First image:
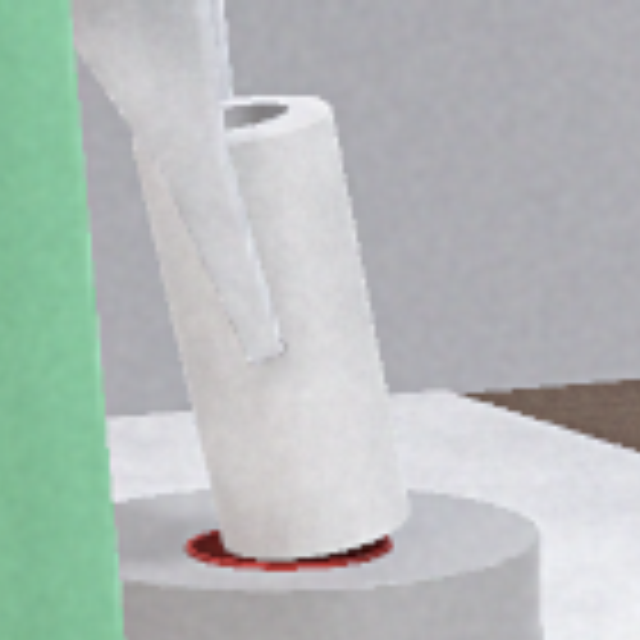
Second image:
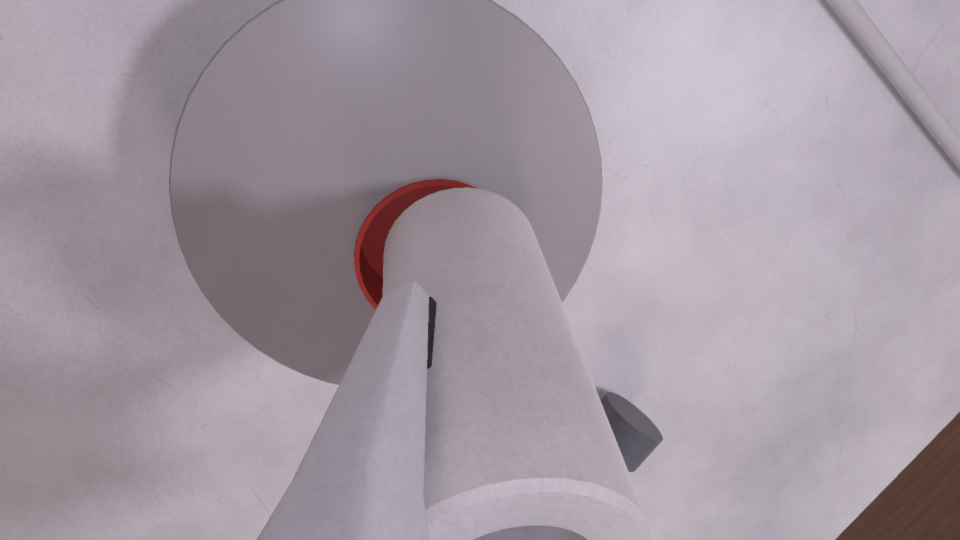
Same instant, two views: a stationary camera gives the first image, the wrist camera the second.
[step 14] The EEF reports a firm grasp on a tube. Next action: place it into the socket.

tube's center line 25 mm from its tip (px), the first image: (290, 403)
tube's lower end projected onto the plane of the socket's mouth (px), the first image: (317, 544)
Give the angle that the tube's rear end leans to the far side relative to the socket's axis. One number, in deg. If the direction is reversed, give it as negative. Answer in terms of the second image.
8
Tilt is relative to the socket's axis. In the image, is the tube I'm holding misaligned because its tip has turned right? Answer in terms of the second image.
Yes
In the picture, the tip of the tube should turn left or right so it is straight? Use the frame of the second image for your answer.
left
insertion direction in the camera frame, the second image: [-0.19, -0.40, 0.90]
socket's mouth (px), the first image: (289, 543)
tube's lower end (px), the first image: (316, 526)
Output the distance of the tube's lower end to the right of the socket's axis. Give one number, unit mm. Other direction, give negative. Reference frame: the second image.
5.7
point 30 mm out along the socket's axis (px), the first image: (281, 390)
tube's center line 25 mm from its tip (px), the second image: (472, 321)
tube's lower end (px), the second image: (461, 257)
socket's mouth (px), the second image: (437, 260)
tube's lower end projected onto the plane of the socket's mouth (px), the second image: (458, 252)
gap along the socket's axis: 3.6 mm
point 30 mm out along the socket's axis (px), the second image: (455, 315)
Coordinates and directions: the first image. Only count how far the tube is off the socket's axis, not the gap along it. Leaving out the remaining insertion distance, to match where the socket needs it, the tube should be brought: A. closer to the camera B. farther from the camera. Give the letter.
B
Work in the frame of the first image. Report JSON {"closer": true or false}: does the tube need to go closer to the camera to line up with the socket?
{"closer": false}
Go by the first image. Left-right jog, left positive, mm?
5.5 mm
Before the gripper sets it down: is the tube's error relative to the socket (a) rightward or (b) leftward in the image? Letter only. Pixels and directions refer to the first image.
a
